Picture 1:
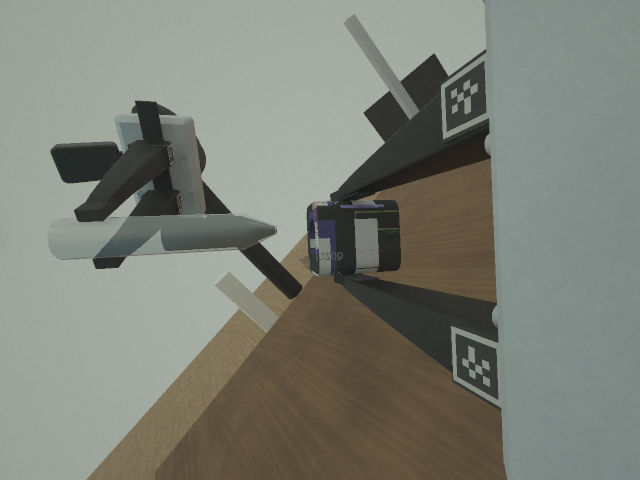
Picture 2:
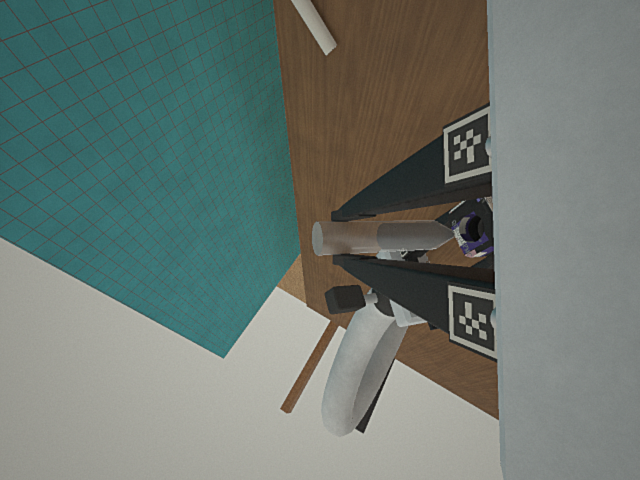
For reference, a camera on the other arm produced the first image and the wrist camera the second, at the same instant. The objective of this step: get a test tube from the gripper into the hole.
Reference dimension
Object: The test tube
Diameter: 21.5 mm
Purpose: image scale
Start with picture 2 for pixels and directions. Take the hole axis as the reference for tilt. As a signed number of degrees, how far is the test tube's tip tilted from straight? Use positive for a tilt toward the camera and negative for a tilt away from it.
+2.5°

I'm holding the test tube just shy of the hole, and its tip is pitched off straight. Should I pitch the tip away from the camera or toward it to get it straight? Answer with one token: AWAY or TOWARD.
AWAY

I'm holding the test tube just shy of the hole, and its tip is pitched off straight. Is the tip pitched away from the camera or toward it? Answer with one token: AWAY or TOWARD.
TOWARD

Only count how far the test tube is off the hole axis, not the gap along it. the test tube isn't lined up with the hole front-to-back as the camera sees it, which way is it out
forward, toward the camera

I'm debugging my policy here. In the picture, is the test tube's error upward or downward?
Downward

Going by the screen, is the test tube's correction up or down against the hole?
The correction is up on the screen.
